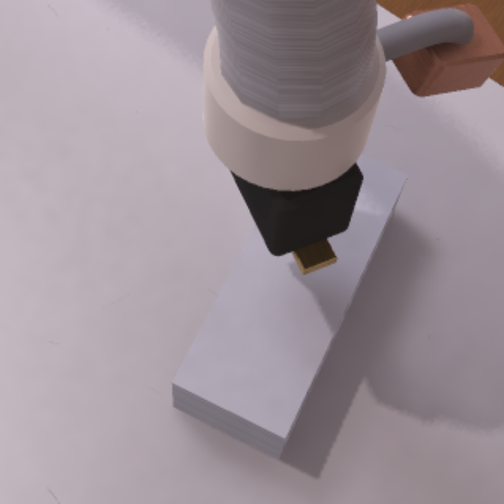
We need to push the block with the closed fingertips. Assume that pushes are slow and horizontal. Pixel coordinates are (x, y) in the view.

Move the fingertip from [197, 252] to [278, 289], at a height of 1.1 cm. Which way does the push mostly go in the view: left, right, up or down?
right

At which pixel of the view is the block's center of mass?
[292, 289]

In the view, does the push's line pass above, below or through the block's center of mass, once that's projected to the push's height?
Through it

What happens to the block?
It slides along with almost no turn.
